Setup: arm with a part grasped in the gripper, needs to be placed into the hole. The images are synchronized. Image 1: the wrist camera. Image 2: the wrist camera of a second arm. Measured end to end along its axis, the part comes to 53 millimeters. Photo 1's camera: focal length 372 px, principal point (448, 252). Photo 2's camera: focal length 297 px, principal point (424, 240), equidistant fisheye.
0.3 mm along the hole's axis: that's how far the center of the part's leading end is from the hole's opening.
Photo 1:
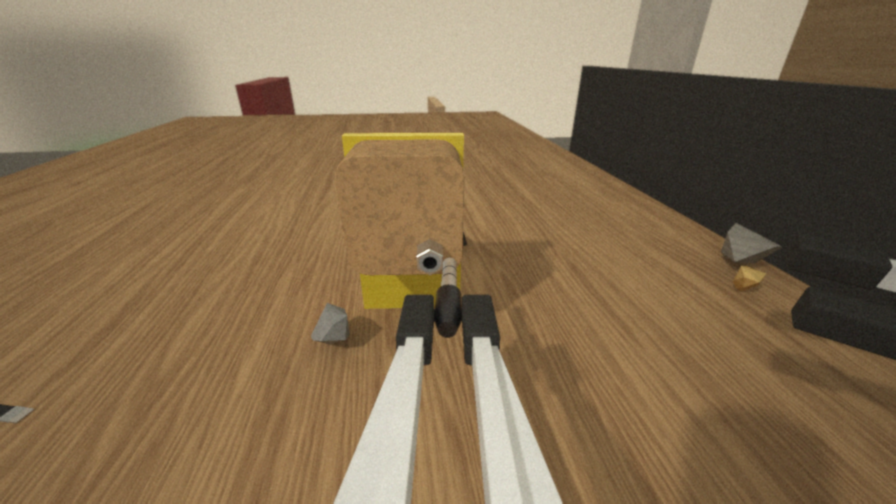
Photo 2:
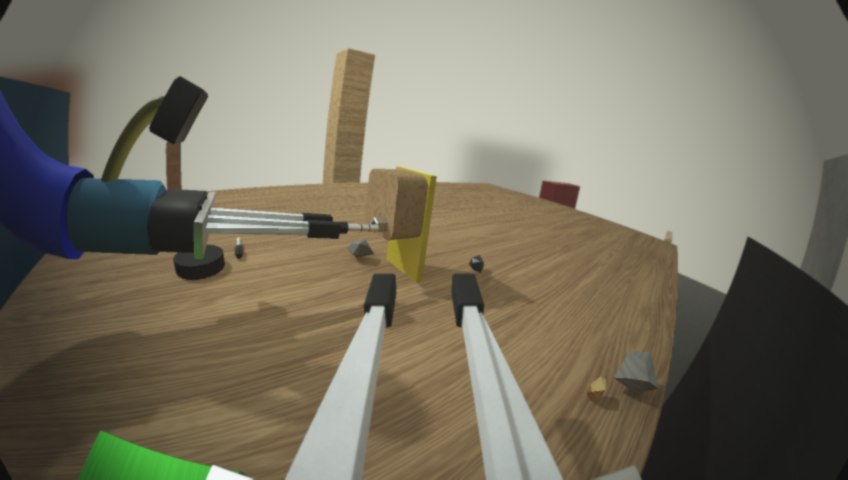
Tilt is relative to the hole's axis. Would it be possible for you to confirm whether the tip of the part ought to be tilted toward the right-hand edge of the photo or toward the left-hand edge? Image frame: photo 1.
It ought to be tilted toward the left-hand edge.

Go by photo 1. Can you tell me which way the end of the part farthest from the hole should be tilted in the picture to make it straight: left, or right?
Right

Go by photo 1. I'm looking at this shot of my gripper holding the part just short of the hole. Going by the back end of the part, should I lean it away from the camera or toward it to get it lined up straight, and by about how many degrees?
Away from the camera, 4°

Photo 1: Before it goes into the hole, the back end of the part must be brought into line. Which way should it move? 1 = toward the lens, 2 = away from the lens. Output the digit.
2

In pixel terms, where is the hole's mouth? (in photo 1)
(429, 262)

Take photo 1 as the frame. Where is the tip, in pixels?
(449, 262)

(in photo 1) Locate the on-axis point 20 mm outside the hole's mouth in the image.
(429, 286)

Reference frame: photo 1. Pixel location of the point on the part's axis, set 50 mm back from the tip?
(447, 325)

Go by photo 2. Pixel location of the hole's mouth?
(373, 225)

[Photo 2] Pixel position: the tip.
(378, 228)

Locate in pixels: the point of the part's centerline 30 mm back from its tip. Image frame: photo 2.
(346, 227)

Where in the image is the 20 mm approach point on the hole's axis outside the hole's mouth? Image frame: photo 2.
(353, 226)

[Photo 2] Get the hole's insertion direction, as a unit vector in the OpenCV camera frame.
[0.81, -0.09, 0.59]

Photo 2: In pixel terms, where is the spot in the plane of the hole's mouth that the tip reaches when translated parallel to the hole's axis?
(378, 228)

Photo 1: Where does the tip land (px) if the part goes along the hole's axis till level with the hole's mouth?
(449, 262)

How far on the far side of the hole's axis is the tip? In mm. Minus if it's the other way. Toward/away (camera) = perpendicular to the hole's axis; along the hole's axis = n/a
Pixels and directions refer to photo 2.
-9

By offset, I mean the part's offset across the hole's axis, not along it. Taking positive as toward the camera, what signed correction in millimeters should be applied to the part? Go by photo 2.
-9 mm

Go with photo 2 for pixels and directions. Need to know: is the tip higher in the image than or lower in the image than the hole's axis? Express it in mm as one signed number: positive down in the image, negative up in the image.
+3

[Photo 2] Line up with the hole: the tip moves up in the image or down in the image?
up
